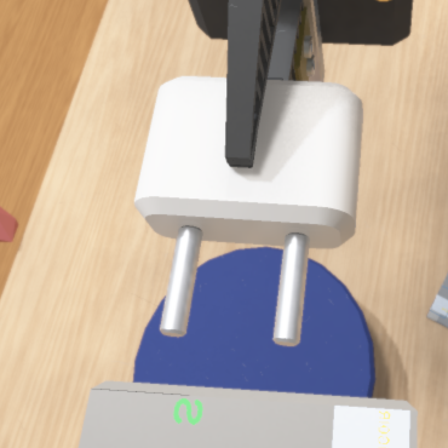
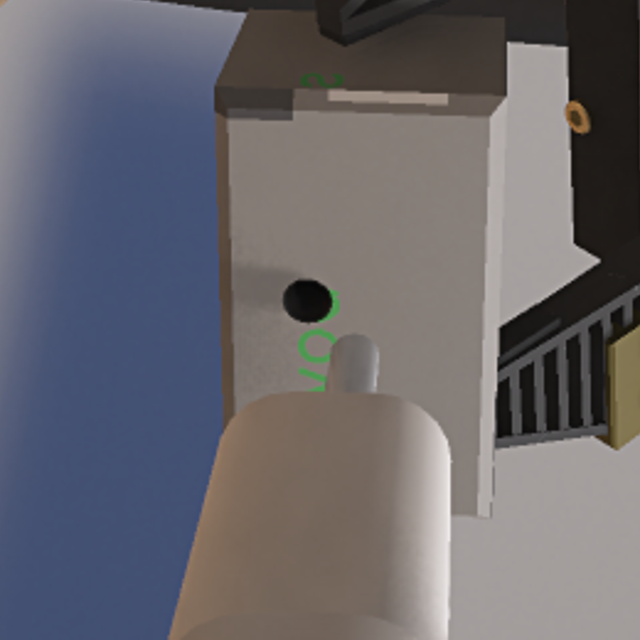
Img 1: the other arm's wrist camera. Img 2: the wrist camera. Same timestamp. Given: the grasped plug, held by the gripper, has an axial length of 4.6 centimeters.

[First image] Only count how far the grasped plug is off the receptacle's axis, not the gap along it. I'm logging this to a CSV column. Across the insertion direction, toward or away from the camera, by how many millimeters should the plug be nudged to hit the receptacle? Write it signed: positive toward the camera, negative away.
-5.6
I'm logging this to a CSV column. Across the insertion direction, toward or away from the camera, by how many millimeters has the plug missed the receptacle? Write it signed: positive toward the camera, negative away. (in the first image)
5.6
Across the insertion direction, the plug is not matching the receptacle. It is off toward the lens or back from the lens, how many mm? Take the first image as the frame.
Toward the lens, 5.6 mm.
